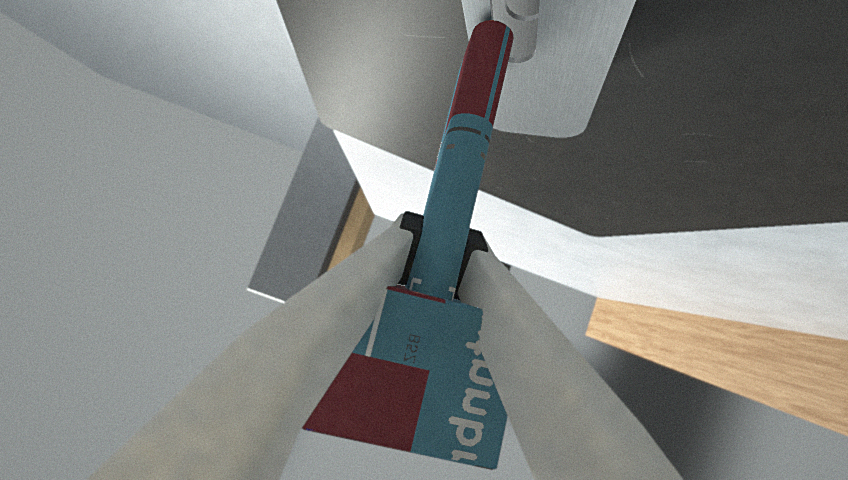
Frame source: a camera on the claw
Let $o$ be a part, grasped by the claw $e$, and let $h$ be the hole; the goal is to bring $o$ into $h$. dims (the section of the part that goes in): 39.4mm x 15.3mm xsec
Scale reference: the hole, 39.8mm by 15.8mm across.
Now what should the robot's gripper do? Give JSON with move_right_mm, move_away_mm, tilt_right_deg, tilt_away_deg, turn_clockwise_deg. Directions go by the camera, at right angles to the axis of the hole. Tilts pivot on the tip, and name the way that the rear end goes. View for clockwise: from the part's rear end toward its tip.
{"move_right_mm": 8.1, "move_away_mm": -18.0, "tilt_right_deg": 0, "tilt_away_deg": 0, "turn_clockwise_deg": -21}
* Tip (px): x=484, y=54
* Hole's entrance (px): x=514, y=24
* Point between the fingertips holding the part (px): x=436, y=246
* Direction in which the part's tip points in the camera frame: [0.24, -0.96, 0.12]
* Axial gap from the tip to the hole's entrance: 0.2 mm
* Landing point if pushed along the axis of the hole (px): x=484, y=54
